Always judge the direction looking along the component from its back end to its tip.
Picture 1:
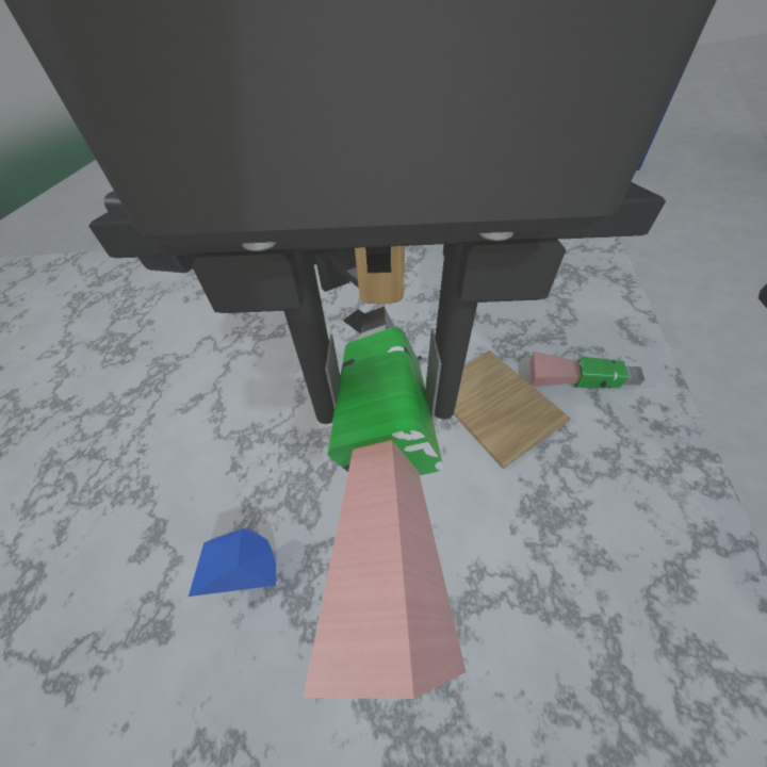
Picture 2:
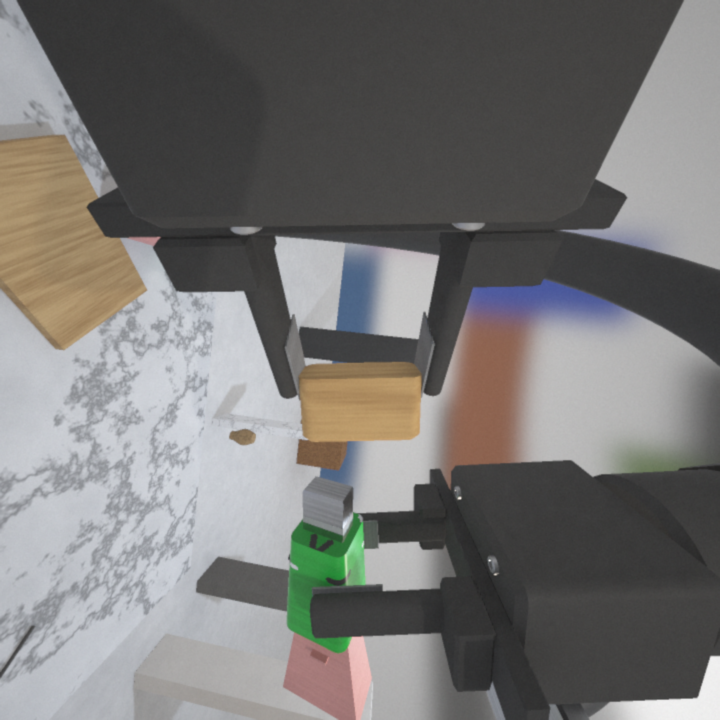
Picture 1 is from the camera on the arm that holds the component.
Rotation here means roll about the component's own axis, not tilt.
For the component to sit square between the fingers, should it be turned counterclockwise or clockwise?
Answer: clockwise
